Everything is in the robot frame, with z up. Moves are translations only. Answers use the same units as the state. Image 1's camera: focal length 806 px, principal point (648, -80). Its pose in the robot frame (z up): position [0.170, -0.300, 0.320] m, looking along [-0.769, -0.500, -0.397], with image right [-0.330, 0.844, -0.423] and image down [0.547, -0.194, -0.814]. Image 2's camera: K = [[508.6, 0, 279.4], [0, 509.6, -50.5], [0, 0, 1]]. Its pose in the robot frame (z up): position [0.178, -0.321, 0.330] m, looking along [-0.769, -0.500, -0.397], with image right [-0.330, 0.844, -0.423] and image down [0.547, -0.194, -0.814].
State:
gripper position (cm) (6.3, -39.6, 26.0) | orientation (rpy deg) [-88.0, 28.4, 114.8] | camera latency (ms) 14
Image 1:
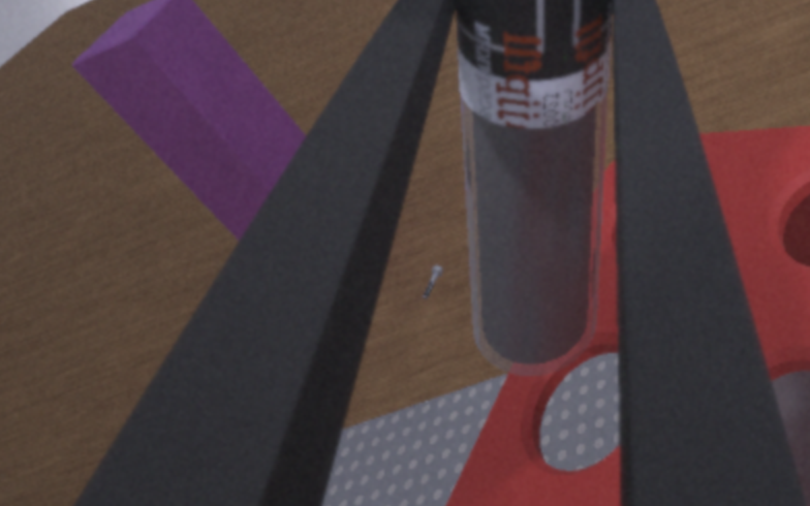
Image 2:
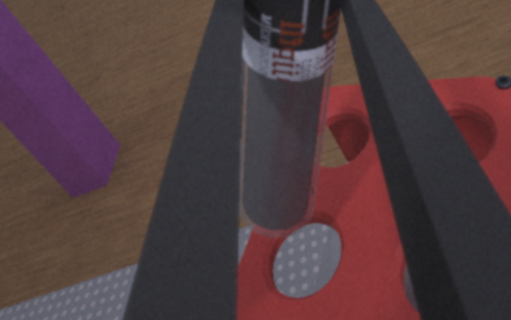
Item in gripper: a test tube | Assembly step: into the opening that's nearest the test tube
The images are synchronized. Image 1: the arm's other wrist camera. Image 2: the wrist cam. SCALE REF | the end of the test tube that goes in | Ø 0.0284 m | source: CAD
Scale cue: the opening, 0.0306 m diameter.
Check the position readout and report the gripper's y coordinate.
-39.6
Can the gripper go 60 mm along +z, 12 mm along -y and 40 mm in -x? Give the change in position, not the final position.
(-4.0, -1.2, 6.0)
